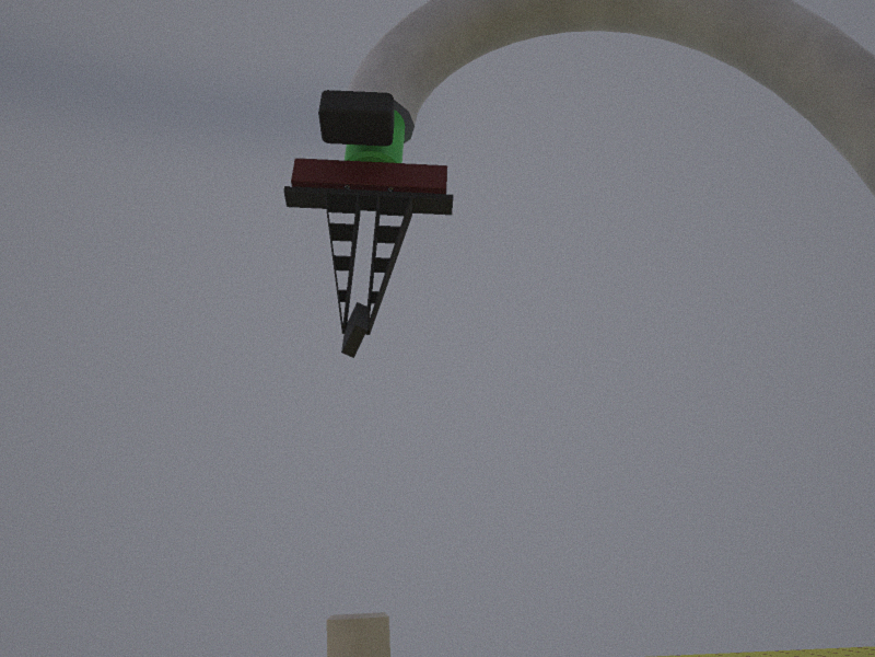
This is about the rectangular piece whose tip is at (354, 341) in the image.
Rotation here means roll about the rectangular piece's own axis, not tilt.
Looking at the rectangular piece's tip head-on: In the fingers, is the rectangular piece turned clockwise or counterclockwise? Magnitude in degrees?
Clockwise, 23°
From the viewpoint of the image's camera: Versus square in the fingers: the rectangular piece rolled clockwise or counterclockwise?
Clockwise
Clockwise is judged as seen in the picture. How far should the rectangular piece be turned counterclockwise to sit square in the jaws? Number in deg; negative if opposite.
23
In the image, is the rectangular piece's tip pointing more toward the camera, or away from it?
Toward
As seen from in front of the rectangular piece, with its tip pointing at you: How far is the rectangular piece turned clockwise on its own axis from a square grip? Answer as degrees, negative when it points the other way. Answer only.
23
